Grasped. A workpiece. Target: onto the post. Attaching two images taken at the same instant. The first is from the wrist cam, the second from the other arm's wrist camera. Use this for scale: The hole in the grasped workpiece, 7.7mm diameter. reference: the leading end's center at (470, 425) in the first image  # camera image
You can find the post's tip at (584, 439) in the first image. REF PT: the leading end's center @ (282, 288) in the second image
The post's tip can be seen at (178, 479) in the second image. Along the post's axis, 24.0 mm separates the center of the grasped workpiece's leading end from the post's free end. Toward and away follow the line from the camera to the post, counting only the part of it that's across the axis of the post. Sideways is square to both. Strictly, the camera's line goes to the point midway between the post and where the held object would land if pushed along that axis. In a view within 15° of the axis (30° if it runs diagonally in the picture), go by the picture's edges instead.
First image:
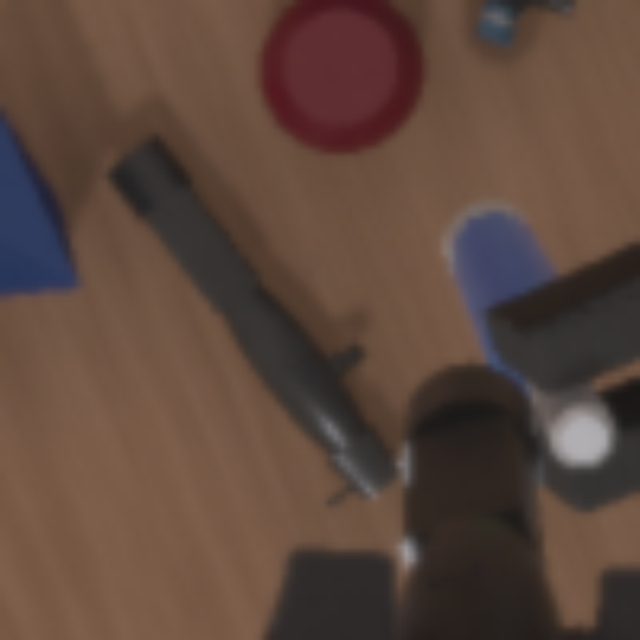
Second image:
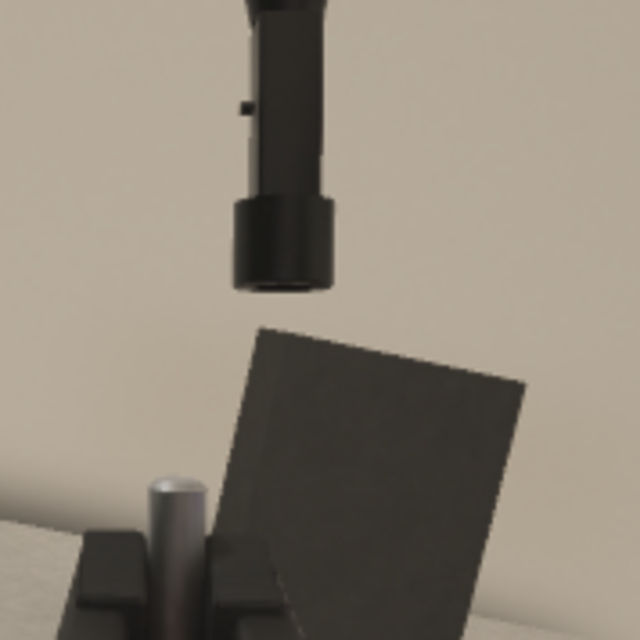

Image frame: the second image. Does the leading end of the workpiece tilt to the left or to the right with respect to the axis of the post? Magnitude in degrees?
2° right
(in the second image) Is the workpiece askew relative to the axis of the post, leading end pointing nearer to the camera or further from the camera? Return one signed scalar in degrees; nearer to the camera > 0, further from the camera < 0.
5
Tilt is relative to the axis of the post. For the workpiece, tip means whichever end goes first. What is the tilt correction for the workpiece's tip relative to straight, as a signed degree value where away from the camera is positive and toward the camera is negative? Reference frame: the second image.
+5°
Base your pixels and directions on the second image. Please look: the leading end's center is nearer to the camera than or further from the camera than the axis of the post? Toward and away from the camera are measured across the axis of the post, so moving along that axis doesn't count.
Further
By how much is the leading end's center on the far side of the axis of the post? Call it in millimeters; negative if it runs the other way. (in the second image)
12.9
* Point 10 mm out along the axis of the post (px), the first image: (599, 468)
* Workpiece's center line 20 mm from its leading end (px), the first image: (473, 501)
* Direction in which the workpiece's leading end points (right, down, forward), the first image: [0.09, -0.29, 0.95]
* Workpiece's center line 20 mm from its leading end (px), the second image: (284, 135)
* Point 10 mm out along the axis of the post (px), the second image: (180, 398)
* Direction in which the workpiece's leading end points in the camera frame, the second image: [-0.01, 1.00, 0.00]
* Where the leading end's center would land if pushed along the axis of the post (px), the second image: (274, 469)
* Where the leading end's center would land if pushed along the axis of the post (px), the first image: (450, 360)
